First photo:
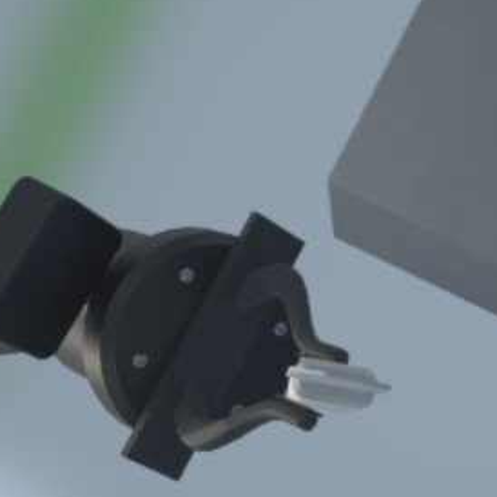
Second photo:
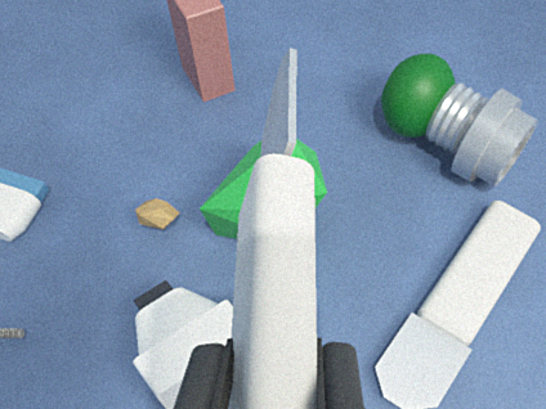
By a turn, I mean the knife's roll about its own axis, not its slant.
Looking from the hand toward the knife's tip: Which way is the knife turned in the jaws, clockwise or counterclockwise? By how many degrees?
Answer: 16° clockwise
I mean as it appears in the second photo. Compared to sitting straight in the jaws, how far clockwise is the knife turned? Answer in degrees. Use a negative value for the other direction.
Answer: +16
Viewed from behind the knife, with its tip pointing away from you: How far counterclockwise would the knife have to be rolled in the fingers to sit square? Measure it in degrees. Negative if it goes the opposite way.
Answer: +16
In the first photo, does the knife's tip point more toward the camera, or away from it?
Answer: toward
